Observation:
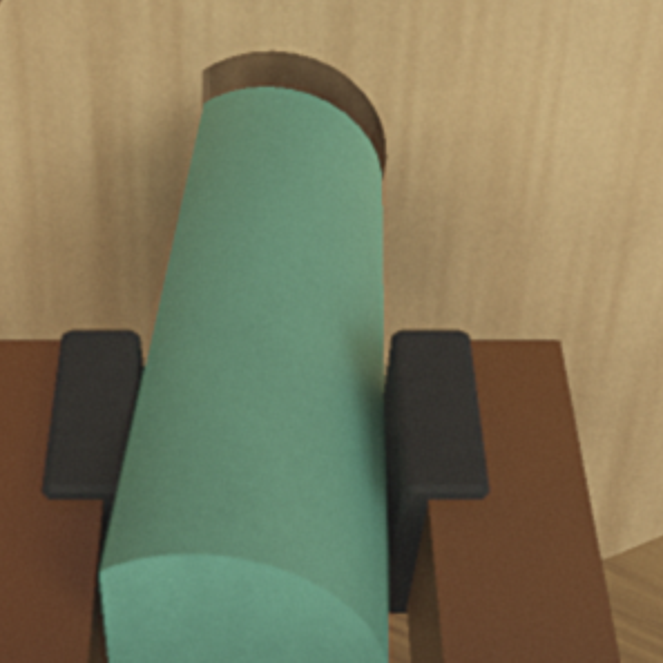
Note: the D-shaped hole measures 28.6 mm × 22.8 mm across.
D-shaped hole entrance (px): (271, 155)
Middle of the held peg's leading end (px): (269, 184)
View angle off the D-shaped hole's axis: 29 deg
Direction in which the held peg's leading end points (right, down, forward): [0.07, -0.52, 0.85]
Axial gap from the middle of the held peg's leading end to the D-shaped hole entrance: 5.4 mm
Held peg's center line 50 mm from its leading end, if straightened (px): (258, 481)
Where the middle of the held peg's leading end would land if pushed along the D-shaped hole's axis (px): (270, 162)
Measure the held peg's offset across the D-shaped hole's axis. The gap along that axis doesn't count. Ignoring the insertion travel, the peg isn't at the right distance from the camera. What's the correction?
Bring it closer to the camera.
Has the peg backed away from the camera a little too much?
Yes
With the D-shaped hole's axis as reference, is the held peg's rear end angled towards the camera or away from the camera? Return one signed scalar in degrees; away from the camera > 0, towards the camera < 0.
3
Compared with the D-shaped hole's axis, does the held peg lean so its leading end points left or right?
Right
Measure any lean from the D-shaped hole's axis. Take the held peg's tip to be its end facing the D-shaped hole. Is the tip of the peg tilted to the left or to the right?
The tip is tilted to the right.
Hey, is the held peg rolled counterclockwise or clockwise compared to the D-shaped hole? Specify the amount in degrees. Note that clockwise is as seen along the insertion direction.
Counterclockwise, 1 deg
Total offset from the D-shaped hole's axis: 0.9 mm
